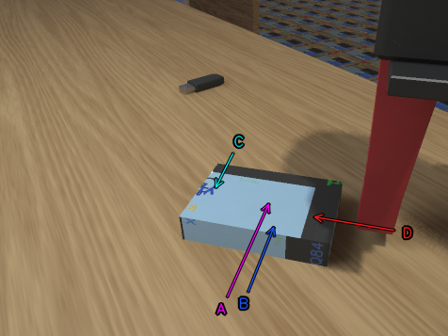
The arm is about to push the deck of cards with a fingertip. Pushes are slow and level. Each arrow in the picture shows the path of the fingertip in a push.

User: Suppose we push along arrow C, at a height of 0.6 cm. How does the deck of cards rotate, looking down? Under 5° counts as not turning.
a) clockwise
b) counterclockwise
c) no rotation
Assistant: b
